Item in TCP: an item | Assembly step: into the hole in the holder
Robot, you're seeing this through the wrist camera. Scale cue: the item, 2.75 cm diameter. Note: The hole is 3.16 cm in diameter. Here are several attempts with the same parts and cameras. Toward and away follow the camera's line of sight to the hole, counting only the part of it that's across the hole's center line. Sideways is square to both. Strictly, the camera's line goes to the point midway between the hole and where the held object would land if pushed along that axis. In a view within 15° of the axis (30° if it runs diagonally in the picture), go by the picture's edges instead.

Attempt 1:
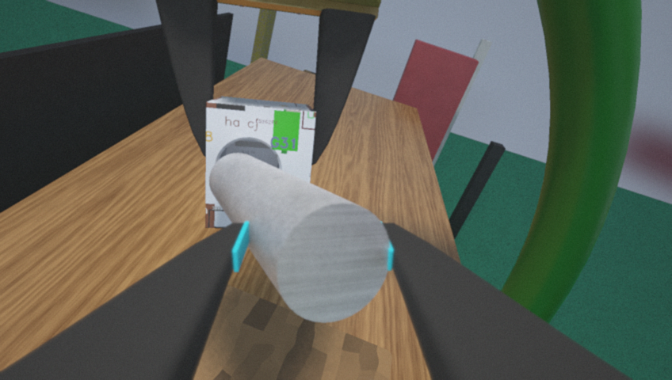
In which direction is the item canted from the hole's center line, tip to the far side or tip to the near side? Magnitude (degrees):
far side, 11.0 deg
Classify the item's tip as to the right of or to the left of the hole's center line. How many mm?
left, 3.4 mm
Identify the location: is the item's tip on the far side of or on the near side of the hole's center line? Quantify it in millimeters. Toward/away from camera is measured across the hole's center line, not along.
far side, 4.6 mm
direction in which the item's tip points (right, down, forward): [-0.42, -0.18, 0.89]

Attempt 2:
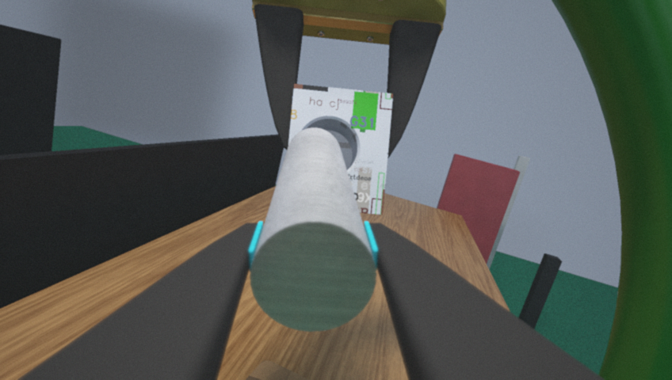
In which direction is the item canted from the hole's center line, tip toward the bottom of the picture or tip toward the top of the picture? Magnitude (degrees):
up, 20.5 deg
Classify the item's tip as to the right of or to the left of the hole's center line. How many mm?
left, 7.5 mm
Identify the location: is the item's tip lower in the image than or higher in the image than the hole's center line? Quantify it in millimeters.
lower, 5.0 mm
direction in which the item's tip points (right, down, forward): [-0.05, -0.32, 0.95]

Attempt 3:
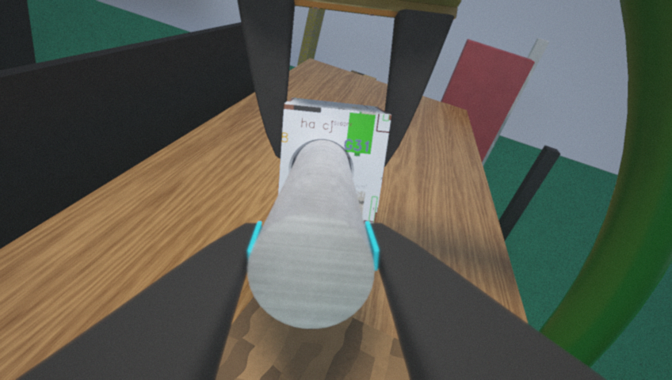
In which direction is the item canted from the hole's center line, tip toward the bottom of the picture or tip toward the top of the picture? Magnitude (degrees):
down, 2.0 deg
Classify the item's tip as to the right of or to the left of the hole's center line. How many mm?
right, 0.6 mm
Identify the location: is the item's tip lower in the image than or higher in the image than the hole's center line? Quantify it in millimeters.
higher, 2.8 mm
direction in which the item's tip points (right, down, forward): [-0.01, -0.26, 0.97]

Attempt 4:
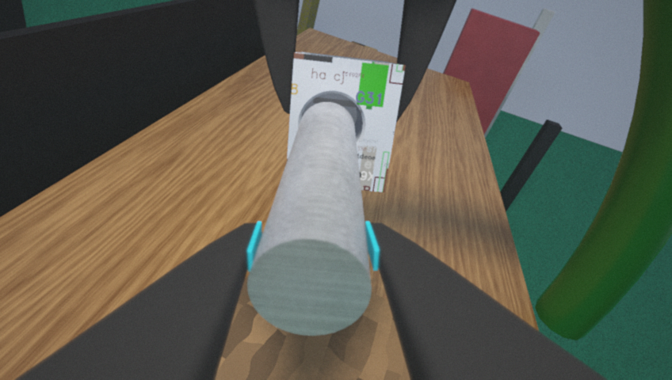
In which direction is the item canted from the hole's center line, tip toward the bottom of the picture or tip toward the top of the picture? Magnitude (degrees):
up, 6.0 deg
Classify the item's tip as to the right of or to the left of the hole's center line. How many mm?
left, 2.4 mm
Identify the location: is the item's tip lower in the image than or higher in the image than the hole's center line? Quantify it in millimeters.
lower, 1.4 mm
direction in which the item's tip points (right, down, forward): [0.01, -0.45, 0.90]

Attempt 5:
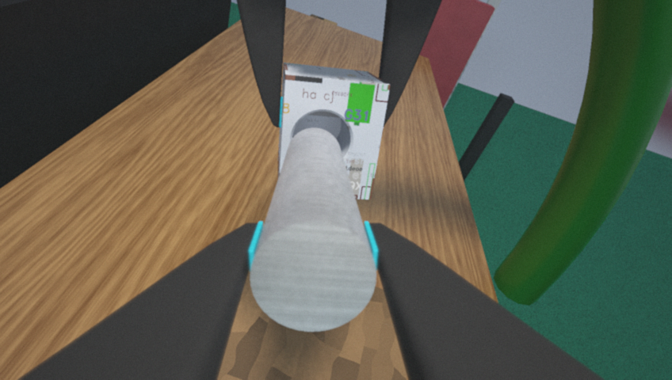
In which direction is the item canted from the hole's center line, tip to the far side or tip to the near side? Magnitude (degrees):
far side, 7.2 deg
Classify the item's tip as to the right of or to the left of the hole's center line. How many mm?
left, 6.1 mm
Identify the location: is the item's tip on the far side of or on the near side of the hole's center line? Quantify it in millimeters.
far side, 2.1 mm
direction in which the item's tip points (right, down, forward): [-0.05, -0.32, 0.95]

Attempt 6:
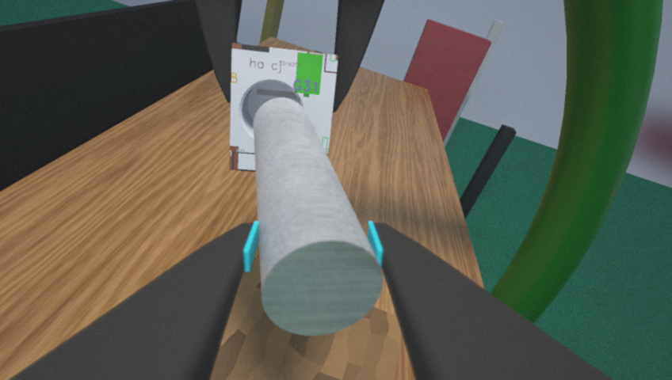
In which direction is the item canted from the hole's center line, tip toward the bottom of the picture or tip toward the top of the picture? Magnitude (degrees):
up, 8.8 deg
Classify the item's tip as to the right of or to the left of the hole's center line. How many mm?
right, 5.2 mm
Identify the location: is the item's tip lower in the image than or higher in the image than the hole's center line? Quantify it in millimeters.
lower, 3.9 mm
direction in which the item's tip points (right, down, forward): [-0.20, -0.46, 0.86]

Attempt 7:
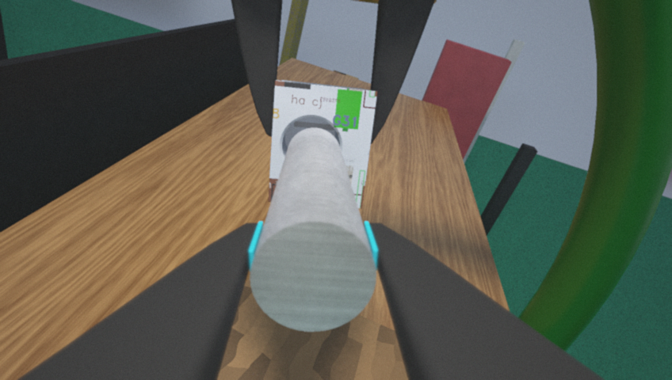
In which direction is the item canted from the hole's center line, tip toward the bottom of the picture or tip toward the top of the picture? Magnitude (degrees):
up, 2.1 deg
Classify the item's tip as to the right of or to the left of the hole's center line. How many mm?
right, 1.2 mm
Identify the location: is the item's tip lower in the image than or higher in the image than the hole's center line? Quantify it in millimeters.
lower, 1.8 mm
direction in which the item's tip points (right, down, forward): [-0.05, -0.32, 0.95]

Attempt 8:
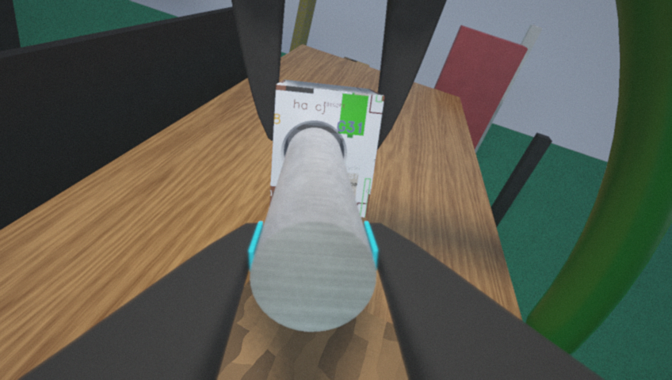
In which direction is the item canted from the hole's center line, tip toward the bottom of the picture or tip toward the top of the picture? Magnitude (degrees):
0.0 deg
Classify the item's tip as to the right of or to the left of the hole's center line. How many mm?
0.0 mm
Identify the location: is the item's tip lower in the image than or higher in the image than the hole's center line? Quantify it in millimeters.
0.0 mm
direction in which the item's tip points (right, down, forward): [-0.05, -0.32, 0.95]
